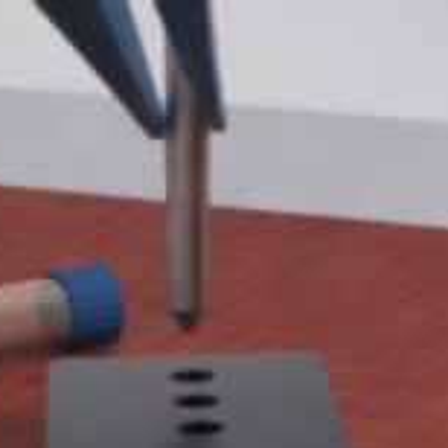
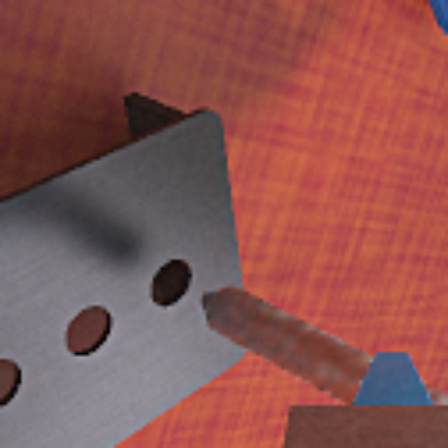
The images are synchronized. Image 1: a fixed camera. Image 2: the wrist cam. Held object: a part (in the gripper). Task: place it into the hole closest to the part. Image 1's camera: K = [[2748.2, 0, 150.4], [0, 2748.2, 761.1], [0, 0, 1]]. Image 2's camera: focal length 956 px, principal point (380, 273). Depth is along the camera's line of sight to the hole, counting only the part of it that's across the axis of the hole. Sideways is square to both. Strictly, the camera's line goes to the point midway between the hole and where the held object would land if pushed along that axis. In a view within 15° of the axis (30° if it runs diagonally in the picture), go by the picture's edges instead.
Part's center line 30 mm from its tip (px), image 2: (325, 362)
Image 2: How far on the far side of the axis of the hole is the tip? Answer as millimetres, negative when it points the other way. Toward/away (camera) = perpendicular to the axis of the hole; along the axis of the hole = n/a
-0.6
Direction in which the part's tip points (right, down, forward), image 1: [0.01, 0.93, 0.37]
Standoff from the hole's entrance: 9.7 mm
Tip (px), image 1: (187, 332)
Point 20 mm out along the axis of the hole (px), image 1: (191, 285)
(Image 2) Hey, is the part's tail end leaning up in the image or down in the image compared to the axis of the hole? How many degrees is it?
Up, 1.2°
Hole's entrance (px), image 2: (171, 283)
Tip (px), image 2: (204, 297)
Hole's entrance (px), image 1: (192, 376)
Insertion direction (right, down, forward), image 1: [0.02, 0.91, 0.40]
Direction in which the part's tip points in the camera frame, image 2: [-0.79, -0.36, 0.50]
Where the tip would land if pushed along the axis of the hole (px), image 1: (188, 376)
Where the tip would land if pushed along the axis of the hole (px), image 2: (171, 278)
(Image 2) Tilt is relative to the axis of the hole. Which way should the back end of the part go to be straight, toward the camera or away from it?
Toward the camera, by 2.3°.
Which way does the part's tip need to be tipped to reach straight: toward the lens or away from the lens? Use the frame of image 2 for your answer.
Away from the lens, by 2.3°.
